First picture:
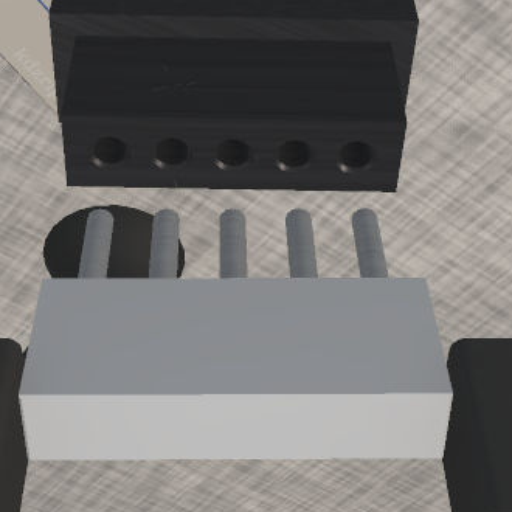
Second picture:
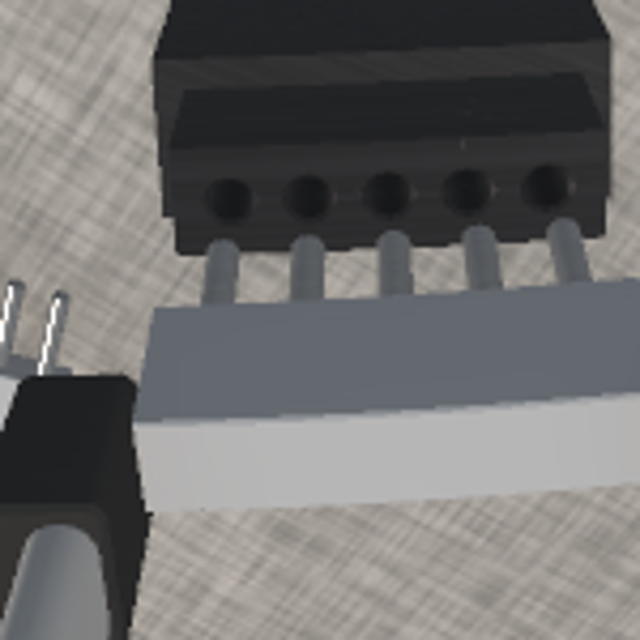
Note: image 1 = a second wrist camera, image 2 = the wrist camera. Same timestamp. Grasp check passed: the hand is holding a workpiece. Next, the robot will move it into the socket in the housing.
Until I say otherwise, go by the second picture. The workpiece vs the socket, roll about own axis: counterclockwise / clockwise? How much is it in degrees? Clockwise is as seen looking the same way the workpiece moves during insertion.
Counterclockwise, 1.4 deg

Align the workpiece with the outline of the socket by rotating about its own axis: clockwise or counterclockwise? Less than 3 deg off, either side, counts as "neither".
neither

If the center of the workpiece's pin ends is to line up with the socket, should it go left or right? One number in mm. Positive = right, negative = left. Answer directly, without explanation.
0

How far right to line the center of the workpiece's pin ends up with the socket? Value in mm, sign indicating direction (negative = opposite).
0

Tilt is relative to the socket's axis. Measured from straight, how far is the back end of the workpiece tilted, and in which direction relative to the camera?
5.5°, away from the camera

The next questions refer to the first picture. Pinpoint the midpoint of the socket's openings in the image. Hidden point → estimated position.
[233, 154]

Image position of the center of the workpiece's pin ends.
[232, 219]

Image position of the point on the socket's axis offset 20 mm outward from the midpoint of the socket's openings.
[233, 264]

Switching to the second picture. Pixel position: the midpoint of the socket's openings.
[389, 195]

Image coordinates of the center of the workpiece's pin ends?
[393, 245]

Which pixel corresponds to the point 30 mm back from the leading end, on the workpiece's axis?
[403, 433]

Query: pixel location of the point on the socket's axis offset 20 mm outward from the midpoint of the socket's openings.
[394, 281]

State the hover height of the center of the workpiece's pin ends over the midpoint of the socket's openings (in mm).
12 mm

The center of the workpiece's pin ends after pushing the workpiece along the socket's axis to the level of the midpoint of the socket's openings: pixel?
[390, 195]

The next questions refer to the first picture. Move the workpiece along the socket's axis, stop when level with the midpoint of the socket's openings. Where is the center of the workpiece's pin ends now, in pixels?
[232, 155]

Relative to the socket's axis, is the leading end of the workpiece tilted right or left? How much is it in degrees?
Left, 0.4 deg
